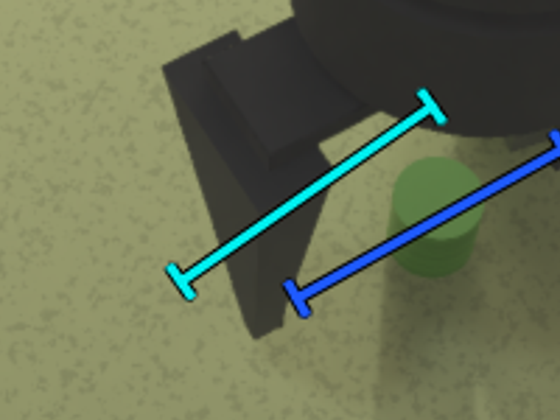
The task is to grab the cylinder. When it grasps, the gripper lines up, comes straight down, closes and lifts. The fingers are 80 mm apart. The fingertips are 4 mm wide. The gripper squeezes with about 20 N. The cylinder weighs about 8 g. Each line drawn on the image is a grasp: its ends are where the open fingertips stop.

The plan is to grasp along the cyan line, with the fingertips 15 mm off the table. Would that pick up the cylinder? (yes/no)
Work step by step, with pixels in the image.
Open fingertips: (181, 281) and (431, 106)
Way in: clear.
Between the pads: nothing. They close 10 mm to the side of it.
Answer: no
